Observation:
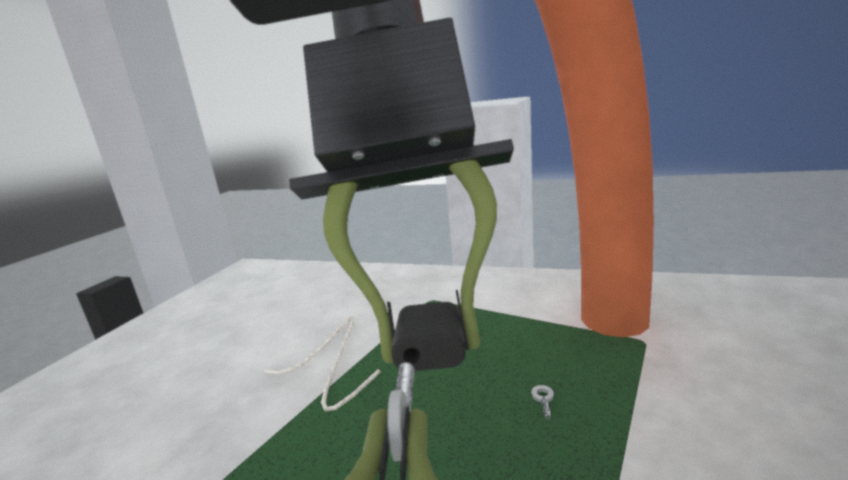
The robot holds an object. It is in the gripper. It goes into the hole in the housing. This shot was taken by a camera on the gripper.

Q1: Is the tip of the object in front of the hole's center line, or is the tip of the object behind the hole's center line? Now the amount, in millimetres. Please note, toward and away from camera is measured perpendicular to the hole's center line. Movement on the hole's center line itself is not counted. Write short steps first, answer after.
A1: Tip at (406, 369), hole at (411, 356)
Gap along the axis ≈ 10.8 mm
Pushed straight in, it lands at (408, 355)
Its miss has a component of 0.4 px toward the viewer
Scale that way ≈ 2.32 px/mm
Offset = 0.4 / 2.32 = 0.2 mm
Answer: 0.2 mm in front
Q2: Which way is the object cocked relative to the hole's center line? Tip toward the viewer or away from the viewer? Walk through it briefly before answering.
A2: Tip at (406, 369)
30 mm back along its center line: (399, 425)
If it were straight, that would be at (400, 421)
The difference has a component of 4.3 px away from the viewer
At about 2.93 px/mm, that's 4.3 / 2.93 = 1.5 mm
Its tail end leans asin(1.5 / 30) = 3° that way, so its tip points toward the viewer
Answer: Toward
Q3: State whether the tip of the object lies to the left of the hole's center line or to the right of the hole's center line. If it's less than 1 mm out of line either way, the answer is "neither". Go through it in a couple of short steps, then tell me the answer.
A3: Tip at (406, 369), hole at (411, 356)
Gap along the axis ≈ 10.8 mm
Pushed straight in, it lands at (408, 355)
Its miss has a component of 3.7 px to the left
Scale that way ≈ 2.54 px/mm
Offset = 3.7 / 2.54 = 1.5 mm
Answer: Left
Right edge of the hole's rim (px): (420, 357)
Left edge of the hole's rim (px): (402, 355)
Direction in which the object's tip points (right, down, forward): [0.03, -0.26, 0.96]
